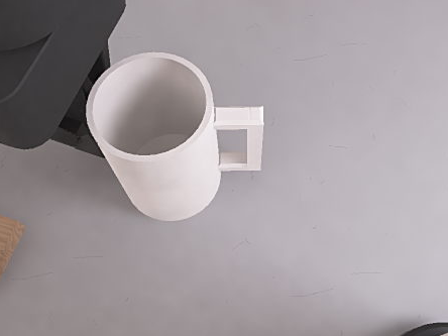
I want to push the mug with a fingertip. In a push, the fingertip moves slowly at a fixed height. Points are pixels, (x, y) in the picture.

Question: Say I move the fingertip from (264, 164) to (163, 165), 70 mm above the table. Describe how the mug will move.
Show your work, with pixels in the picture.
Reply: In the picture, it goes mostly left.
The center of mass is at (174, 148). Projected to the push's height, it's at (168, 127).
The push's line passes below the center of mass.
Pushing left, below the center of mass, turns it clockwise.
Answer: It slides, and turns clockwise by about 30° (seen from above).
